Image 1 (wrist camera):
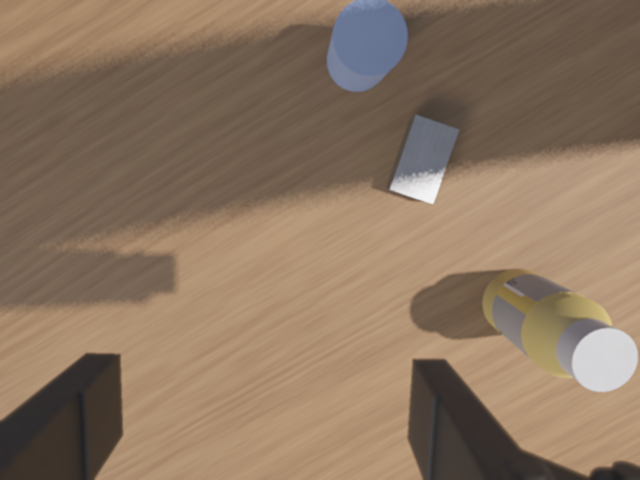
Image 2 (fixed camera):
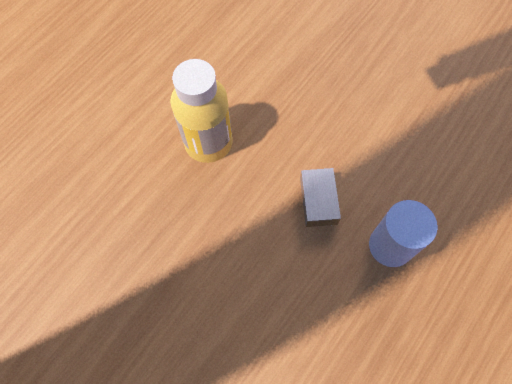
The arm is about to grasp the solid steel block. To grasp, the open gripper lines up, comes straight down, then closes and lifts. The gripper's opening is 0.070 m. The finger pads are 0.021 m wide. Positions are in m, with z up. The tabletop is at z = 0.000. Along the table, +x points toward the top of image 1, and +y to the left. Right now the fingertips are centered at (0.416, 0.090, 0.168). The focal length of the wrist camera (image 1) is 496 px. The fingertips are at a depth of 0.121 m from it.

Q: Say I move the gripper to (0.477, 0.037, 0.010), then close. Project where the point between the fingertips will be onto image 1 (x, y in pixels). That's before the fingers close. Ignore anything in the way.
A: (384, 152)

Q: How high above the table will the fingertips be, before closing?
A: 0.010 m

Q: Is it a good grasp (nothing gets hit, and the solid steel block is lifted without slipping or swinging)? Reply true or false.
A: false

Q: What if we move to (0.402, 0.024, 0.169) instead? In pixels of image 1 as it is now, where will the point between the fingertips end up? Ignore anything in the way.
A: (530, 444)
